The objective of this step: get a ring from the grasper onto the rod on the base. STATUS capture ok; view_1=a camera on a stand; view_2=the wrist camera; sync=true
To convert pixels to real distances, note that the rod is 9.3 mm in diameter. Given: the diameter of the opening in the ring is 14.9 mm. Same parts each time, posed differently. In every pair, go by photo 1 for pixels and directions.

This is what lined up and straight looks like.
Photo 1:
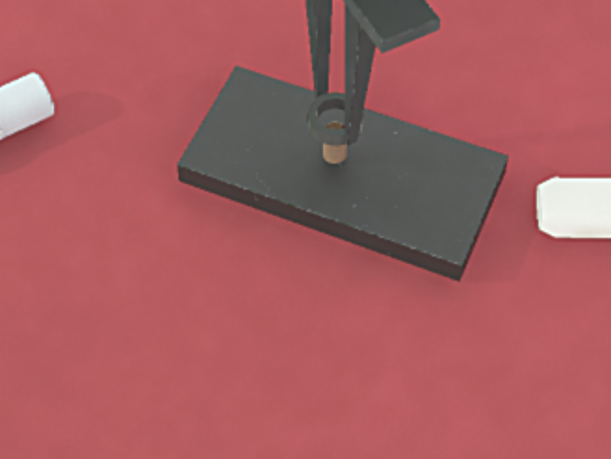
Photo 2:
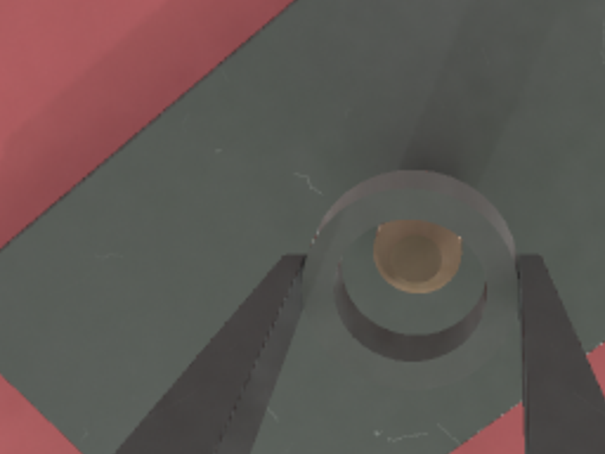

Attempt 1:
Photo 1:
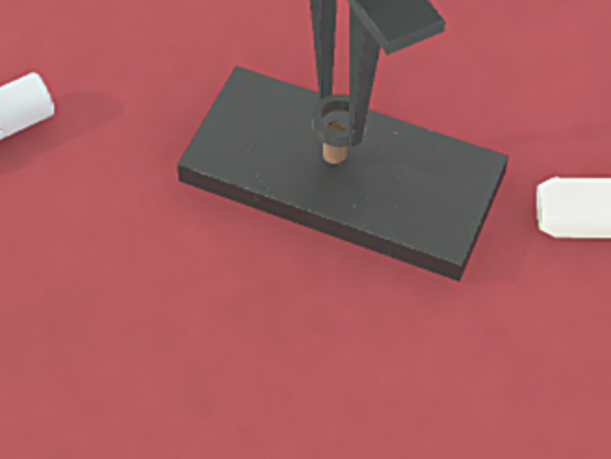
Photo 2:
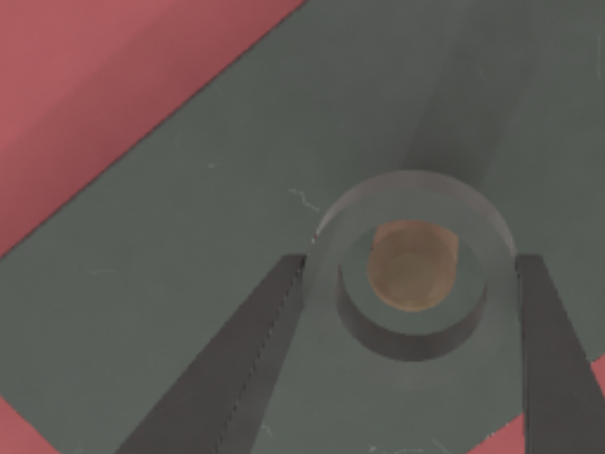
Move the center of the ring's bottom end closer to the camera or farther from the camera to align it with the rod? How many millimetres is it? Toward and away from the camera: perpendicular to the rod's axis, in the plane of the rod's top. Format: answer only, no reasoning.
0 mm
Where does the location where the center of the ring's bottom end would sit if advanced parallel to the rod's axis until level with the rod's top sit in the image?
(339, 127)
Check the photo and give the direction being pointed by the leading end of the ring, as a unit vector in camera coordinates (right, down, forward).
[0.01, 0.62, 0.79]
